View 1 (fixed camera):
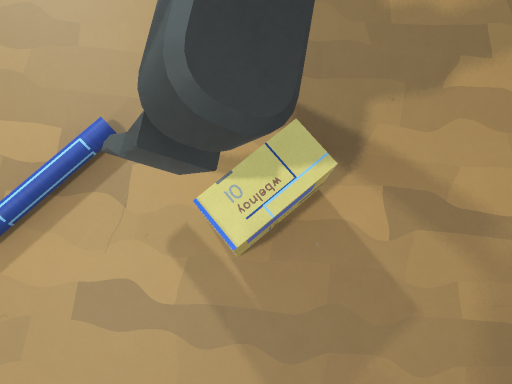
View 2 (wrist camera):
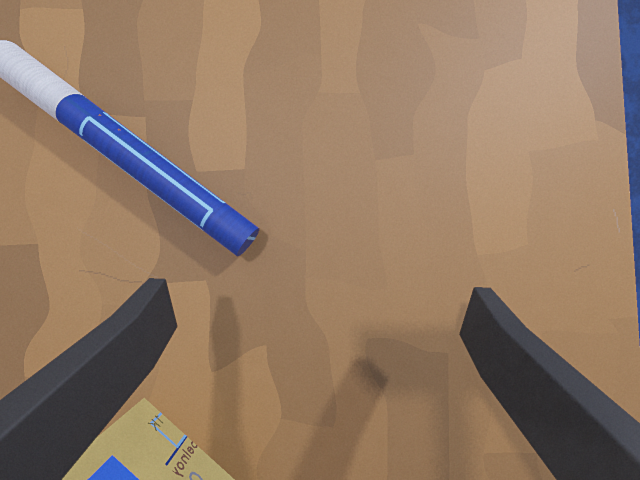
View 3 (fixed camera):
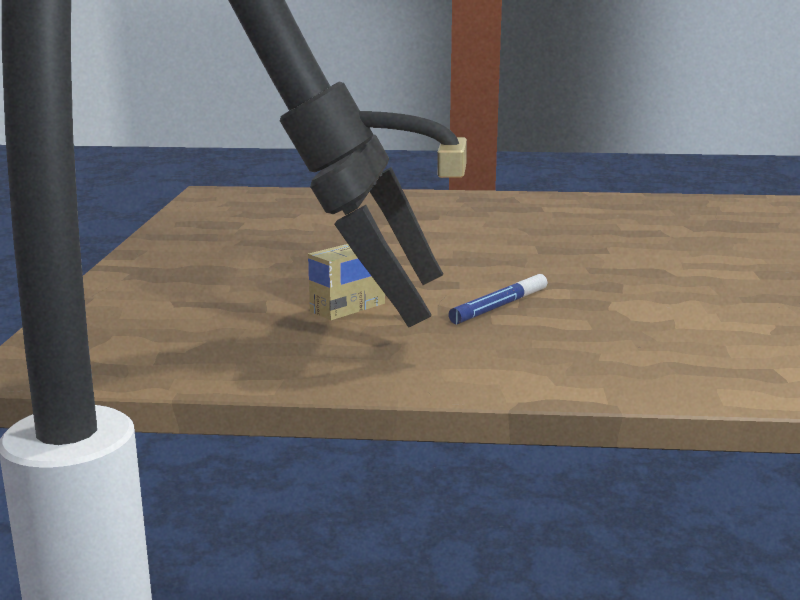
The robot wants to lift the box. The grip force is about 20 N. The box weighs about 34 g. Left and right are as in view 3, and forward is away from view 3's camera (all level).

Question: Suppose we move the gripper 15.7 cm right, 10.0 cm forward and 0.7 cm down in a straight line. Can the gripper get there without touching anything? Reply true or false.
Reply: true
